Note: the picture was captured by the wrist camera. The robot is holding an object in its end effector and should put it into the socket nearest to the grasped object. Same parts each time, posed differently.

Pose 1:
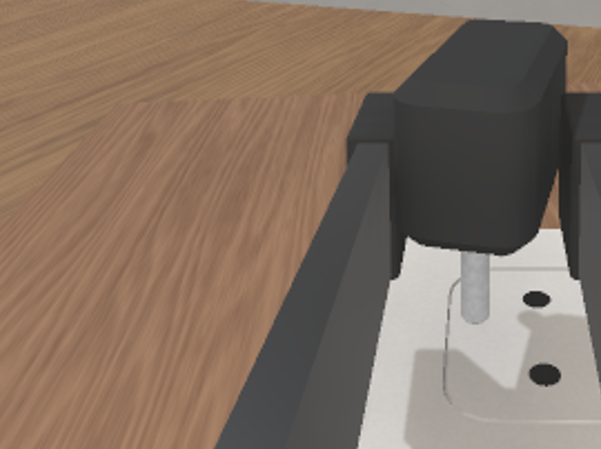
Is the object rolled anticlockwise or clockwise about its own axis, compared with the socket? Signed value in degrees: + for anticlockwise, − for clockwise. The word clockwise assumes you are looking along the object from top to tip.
-13
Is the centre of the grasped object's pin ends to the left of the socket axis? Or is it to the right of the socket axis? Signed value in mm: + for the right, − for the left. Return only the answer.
-8.4
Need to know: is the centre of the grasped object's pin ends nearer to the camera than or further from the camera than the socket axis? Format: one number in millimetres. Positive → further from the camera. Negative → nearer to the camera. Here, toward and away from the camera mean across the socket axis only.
+0.3
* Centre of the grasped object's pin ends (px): [489, 281]
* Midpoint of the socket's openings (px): [540, 334]

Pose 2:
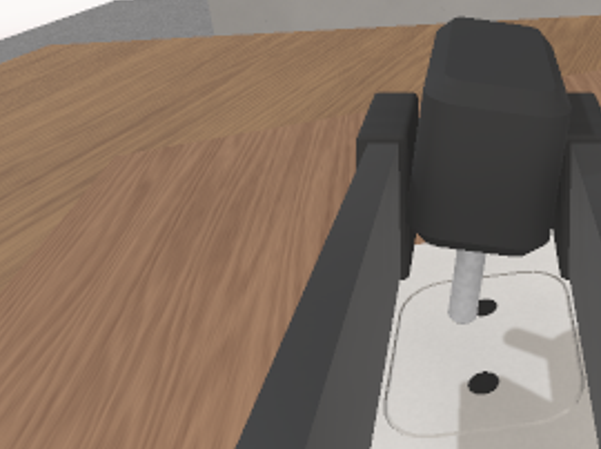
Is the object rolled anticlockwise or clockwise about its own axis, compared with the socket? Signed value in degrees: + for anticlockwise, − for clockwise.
0
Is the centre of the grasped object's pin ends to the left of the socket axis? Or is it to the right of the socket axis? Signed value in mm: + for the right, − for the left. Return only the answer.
-1.7
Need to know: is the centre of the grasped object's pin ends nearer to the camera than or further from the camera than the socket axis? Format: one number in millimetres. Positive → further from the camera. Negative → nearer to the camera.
-1.1
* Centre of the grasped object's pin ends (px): [463, 280]
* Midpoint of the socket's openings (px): [483, 342]

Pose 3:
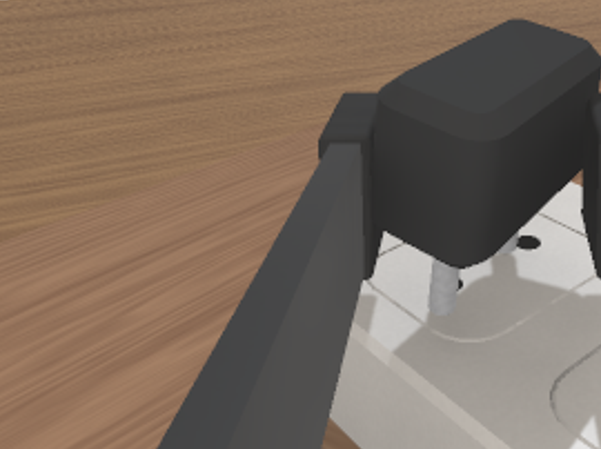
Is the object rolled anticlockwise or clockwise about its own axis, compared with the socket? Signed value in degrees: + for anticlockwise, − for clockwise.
+15
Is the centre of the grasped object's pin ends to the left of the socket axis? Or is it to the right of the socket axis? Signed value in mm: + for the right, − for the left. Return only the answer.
-2.6
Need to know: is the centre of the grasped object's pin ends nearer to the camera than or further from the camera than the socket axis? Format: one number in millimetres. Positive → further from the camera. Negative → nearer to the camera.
-5.5
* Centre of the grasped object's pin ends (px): [474, 276]
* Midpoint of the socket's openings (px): [489, 262]

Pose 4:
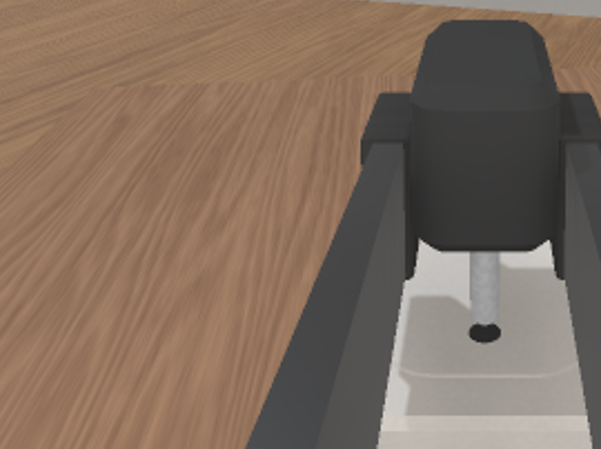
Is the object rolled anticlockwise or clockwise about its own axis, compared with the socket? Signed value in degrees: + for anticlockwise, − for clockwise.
0
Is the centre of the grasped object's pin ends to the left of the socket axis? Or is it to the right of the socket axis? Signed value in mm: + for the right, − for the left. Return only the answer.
0.0
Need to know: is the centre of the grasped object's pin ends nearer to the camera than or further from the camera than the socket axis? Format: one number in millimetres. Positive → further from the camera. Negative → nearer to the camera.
0.0
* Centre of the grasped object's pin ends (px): [484, 281]
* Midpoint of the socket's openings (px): [484, 295]

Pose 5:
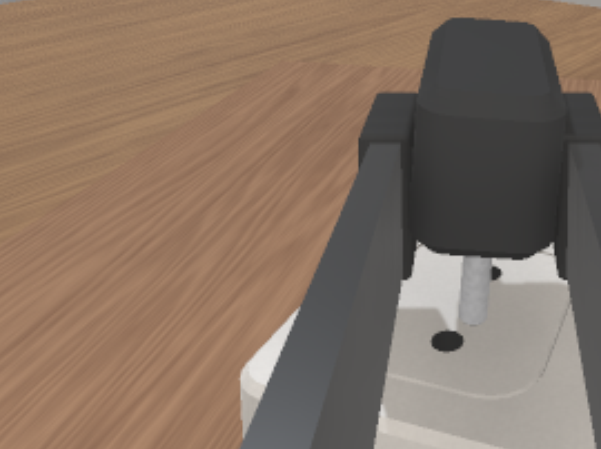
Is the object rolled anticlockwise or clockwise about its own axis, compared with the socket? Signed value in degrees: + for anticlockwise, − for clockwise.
+19
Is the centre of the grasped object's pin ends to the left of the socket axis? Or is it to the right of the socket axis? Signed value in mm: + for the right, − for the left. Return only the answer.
+0.8
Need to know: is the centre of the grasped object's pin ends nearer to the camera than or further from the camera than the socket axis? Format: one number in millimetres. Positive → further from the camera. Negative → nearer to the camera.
+2.1
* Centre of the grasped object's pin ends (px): [473, 280]
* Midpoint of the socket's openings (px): [468, 304]

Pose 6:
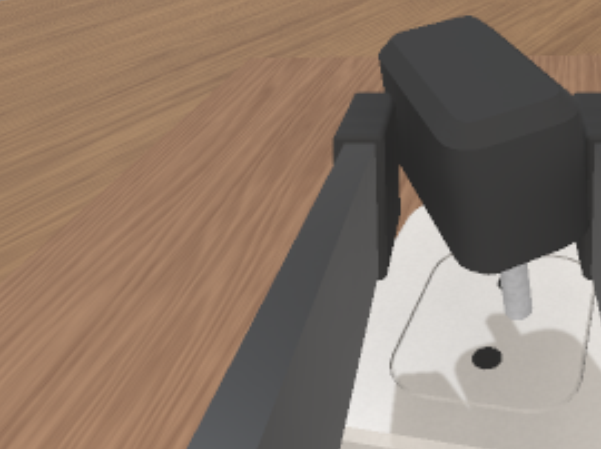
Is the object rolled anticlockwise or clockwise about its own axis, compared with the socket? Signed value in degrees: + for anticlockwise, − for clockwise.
+35
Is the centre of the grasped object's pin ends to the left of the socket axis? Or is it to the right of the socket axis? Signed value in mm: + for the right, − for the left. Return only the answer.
-0.4
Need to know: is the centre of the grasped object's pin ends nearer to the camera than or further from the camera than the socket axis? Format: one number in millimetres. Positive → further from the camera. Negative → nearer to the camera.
-1.9
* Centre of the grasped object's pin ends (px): [494, 275]
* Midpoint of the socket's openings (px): [499, 318]

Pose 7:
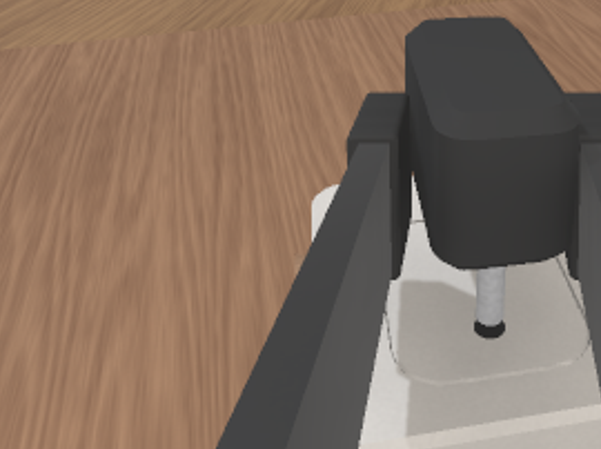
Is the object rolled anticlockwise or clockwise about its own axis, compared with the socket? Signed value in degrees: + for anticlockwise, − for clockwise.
0
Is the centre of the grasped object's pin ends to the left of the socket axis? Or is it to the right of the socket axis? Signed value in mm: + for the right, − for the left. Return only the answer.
0.0
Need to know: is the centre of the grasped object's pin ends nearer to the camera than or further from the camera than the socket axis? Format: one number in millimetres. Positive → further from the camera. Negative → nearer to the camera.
+0.2
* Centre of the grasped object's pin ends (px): [476, 277]
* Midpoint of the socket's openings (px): [476, 285]

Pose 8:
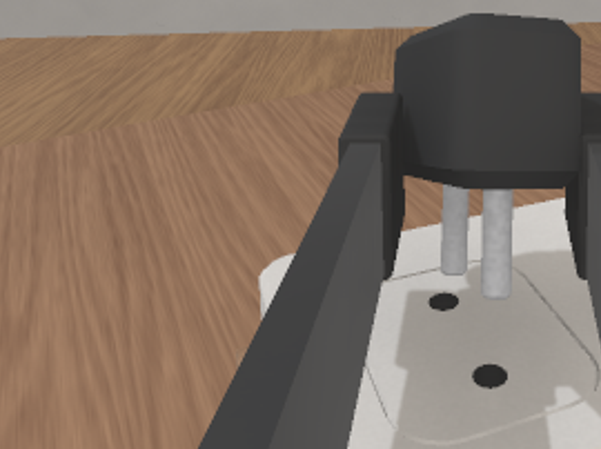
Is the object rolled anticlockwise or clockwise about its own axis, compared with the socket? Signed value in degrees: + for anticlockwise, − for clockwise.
-2
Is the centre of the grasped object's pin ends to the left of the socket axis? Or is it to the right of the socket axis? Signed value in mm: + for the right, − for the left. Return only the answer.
+1.3
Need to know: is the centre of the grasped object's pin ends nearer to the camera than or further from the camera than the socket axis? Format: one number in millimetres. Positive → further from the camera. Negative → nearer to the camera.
+3.0
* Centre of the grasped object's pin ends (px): [473, 285]
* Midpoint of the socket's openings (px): [465, 336]
